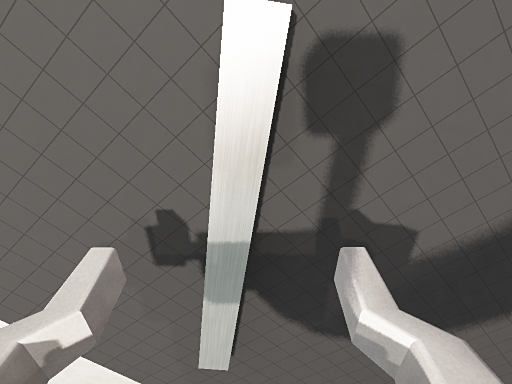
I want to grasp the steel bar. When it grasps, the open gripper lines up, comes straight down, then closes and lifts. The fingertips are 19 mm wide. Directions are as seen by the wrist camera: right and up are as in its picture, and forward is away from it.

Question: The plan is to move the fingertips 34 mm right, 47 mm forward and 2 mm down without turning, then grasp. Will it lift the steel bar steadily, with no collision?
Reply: No

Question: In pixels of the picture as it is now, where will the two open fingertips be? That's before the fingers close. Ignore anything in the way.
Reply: (224, 246) and (376, 246)

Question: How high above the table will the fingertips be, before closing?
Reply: 4 mm
